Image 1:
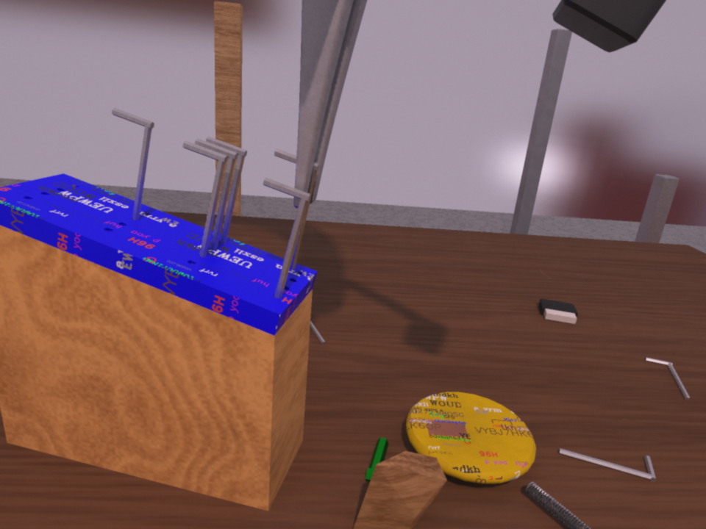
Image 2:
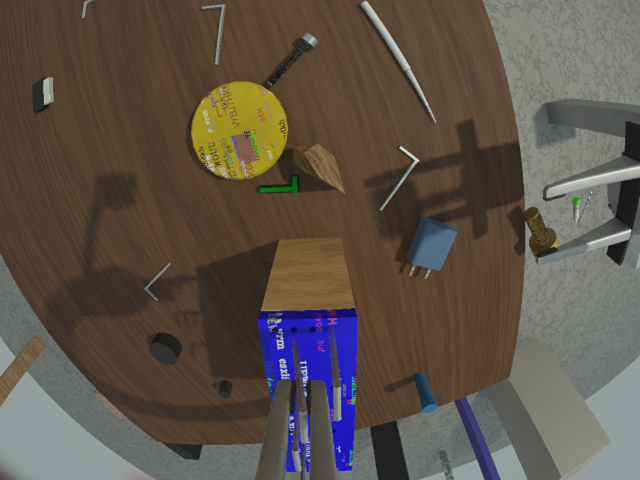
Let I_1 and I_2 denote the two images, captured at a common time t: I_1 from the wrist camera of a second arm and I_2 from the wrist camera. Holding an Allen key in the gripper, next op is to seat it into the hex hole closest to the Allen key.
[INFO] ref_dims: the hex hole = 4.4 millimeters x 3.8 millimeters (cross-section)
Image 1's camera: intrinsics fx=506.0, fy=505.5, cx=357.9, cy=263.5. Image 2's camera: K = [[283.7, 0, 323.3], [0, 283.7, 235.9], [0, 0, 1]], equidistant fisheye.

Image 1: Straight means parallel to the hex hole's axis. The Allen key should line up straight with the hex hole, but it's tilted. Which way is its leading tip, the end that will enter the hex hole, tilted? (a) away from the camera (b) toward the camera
a

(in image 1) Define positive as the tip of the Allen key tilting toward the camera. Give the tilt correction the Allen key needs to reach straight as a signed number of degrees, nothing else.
7

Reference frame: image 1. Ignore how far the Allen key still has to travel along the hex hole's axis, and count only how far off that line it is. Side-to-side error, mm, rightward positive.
-2.7 mm

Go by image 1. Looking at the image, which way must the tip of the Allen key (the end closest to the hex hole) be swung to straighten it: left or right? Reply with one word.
left

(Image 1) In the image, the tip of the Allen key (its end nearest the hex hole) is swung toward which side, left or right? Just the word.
right
